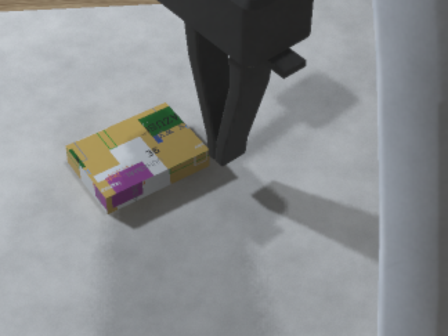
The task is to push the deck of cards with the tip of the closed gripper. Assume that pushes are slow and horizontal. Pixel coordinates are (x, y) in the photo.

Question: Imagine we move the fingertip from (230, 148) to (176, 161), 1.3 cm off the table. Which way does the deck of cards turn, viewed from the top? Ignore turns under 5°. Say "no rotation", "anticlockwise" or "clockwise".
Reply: clockwise
